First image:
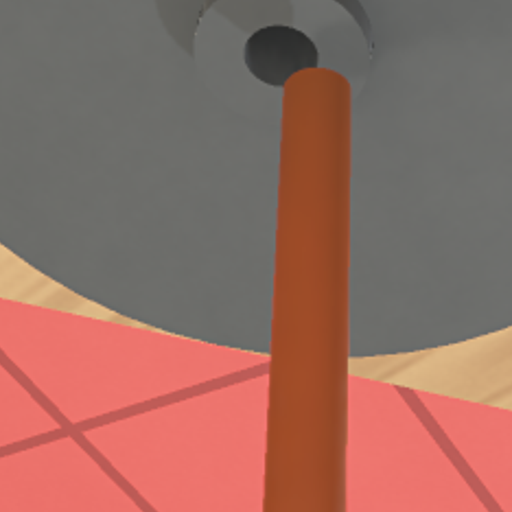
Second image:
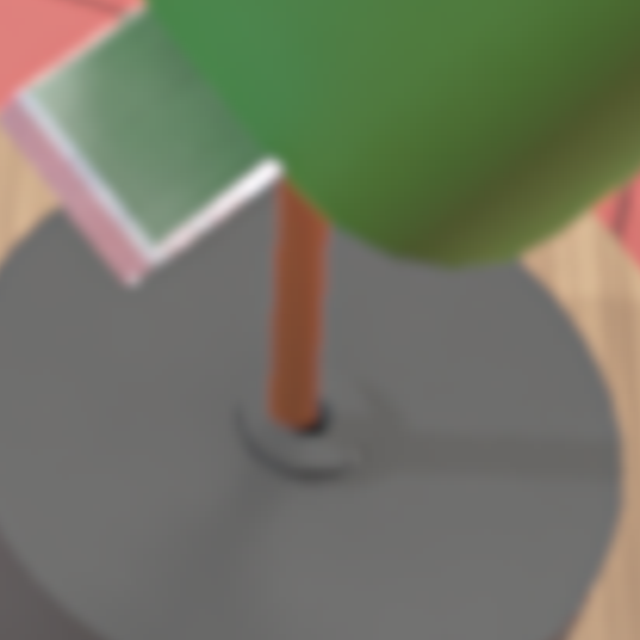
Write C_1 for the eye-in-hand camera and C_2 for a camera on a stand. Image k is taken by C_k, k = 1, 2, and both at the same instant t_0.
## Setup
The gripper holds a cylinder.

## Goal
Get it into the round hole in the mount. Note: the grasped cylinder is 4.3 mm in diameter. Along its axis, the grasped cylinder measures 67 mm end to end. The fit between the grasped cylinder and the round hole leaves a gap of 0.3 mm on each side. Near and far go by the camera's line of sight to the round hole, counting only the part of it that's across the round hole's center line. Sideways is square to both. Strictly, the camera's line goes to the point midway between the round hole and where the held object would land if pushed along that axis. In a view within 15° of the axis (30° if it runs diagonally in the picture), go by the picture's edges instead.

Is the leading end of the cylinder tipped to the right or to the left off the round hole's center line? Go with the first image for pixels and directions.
left

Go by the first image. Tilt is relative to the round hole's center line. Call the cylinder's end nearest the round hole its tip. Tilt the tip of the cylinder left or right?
Right

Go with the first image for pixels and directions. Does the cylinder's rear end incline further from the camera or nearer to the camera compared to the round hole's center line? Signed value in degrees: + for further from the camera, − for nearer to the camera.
8.0
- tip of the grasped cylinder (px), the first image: (317, 91)
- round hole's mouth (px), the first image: (281, 56)
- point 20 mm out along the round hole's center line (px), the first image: (237, 271)
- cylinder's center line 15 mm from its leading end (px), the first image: (311, 283)
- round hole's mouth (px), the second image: (306, 414)
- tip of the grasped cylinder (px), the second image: (292, 408)
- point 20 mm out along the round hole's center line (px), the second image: (355, 282)
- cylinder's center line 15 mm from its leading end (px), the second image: (298, 300)
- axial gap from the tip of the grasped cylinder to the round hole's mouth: 3.2 mm
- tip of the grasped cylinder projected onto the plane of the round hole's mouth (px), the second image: (284, 429)
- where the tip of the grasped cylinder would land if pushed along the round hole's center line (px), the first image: (322, 61)

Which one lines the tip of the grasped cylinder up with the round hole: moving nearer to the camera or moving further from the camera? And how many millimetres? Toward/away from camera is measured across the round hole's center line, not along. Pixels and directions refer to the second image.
further, 2.3 mm
